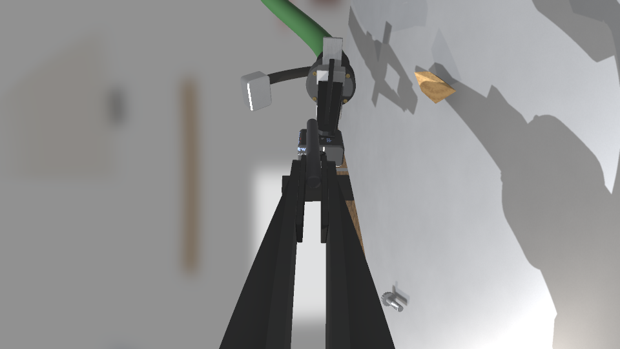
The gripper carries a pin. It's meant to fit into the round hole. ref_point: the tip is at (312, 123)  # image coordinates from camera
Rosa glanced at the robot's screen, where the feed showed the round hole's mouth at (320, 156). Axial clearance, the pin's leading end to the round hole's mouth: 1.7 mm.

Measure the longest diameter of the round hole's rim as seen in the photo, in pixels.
13 px

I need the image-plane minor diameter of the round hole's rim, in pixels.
10 px

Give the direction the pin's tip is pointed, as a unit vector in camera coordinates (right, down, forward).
[-0.01, -0.63, 0.78]

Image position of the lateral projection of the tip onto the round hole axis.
(320, 157)

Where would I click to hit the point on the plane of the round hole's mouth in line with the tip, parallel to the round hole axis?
(312, 122)

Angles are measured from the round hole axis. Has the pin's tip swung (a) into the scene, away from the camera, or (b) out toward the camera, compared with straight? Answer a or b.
a

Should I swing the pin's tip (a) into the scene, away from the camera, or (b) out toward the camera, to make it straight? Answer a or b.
b

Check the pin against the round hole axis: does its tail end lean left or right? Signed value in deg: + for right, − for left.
1

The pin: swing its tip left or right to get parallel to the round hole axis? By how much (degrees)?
right, 1 degree

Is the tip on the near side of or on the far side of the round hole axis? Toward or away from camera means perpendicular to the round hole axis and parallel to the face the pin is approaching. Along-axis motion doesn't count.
near side

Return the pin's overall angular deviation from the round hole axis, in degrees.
3 degrees
